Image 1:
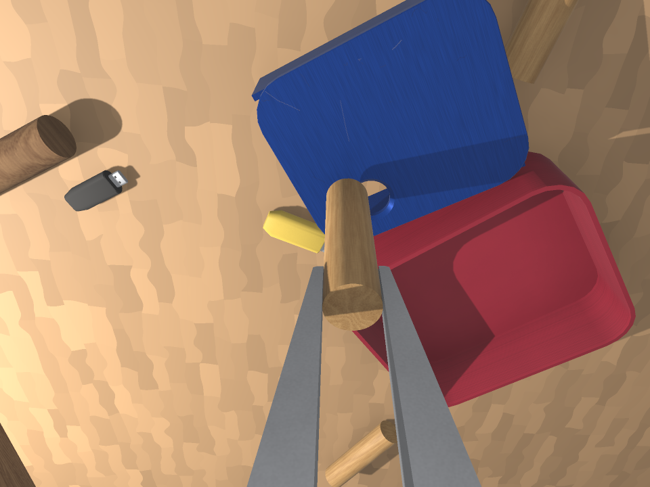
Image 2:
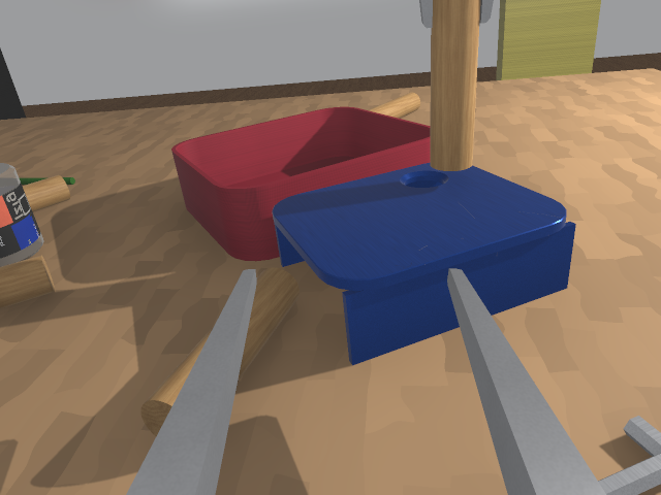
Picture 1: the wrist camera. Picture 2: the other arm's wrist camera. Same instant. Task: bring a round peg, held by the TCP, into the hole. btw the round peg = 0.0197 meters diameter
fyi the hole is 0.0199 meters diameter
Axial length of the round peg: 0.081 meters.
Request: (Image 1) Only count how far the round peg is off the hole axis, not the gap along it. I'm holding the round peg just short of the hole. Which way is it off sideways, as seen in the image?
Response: Left.
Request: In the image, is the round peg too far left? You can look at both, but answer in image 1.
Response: Yes
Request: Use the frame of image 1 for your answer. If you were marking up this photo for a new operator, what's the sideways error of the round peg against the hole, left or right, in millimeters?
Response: Left, 11.1 mm
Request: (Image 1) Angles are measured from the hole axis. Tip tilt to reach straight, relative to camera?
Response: 2° toward the camera.
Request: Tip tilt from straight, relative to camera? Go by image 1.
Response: 2° away from the camera.
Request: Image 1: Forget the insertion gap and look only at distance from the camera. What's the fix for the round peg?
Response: Move it away from the camera.
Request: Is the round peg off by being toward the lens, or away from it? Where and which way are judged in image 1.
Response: Toward the lens, 8.3 mm.
